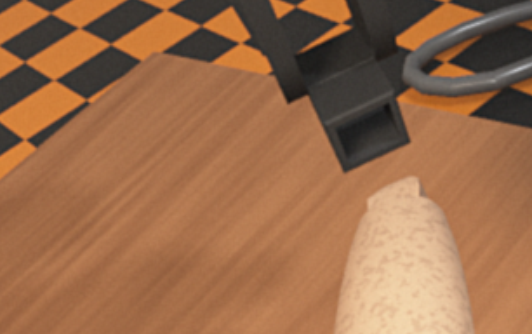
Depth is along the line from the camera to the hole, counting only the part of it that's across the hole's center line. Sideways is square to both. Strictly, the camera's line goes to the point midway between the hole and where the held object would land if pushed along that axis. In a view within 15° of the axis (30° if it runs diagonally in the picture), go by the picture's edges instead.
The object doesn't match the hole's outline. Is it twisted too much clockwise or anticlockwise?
anticlockwise
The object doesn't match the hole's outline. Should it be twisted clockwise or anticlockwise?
clockwise
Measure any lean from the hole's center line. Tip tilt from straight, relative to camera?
7° away from the camera.
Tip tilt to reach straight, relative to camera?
7° toward the camera.
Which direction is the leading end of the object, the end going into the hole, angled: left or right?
right
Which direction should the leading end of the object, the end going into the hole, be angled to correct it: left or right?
left
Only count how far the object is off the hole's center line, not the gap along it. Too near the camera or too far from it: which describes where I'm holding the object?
Too far from it.
